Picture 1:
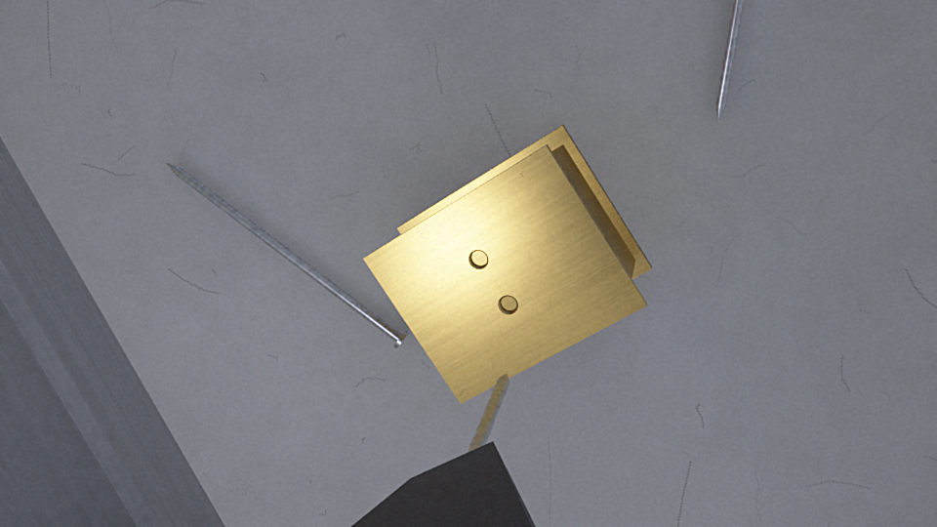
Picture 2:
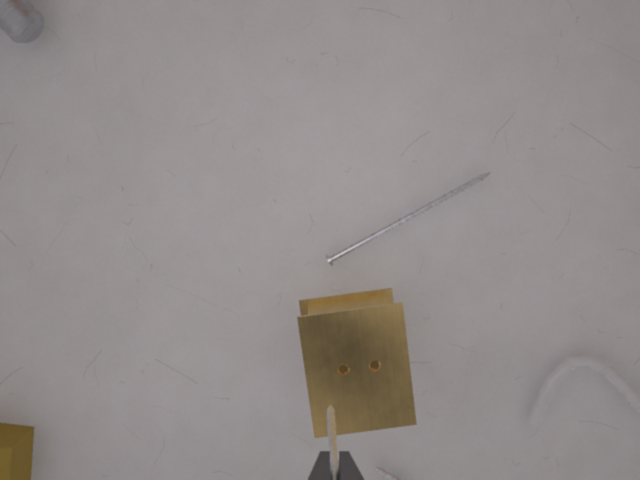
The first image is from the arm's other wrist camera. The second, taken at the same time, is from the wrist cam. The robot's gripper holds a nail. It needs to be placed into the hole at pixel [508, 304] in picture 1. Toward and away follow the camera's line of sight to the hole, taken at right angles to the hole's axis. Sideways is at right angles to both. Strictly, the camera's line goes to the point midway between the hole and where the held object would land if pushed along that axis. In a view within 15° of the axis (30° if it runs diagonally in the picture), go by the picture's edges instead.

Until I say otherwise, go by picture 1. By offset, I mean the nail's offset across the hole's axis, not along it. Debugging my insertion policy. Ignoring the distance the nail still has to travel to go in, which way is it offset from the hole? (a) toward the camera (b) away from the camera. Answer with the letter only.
b
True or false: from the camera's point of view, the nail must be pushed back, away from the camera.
False
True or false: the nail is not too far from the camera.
False
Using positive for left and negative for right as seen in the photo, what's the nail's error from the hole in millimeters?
-5.6 mm
